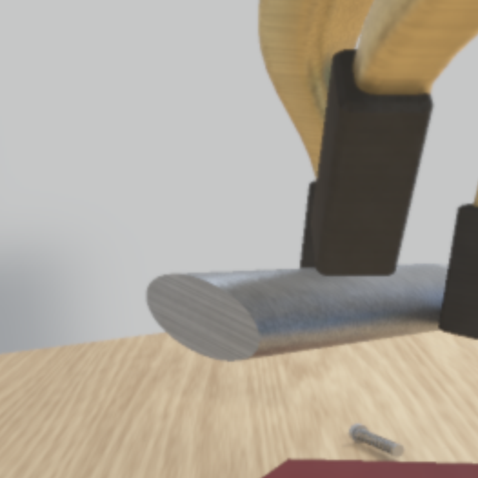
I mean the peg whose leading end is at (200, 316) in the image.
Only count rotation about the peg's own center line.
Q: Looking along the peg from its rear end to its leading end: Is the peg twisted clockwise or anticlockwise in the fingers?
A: anticlockwise
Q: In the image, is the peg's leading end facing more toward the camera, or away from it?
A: toward
